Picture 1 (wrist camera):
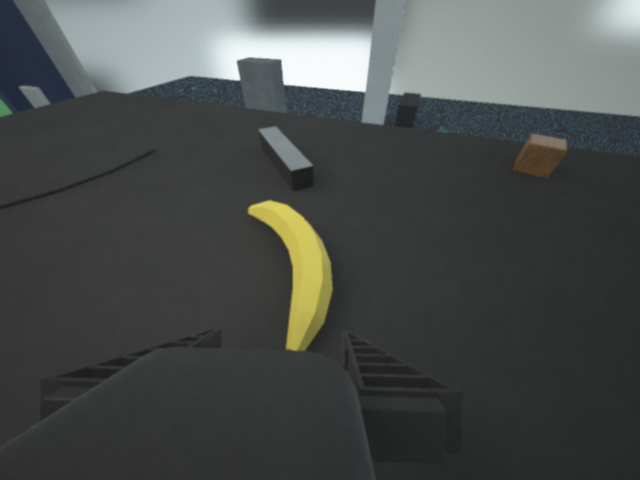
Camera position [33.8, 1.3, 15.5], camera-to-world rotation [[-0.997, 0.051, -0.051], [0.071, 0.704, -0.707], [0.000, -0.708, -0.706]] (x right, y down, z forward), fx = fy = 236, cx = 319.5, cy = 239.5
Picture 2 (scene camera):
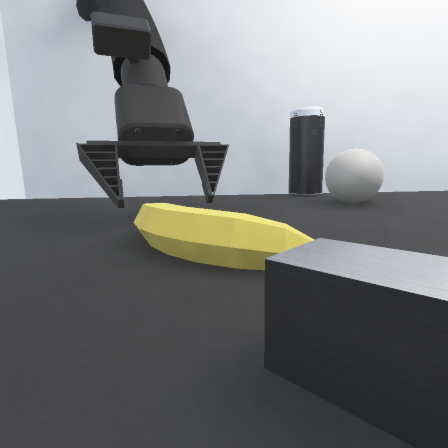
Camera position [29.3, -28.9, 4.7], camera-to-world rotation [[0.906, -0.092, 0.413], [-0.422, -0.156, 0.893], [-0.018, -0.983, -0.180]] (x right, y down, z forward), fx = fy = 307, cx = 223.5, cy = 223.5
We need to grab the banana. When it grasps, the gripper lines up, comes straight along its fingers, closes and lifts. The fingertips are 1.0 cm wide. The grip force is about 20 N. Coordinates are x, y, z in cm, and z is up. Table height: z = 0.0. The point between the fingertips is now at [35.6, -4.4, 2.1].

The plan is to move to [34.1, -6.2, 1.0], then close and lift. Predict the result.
It's held firmly, and lifts cleanly.
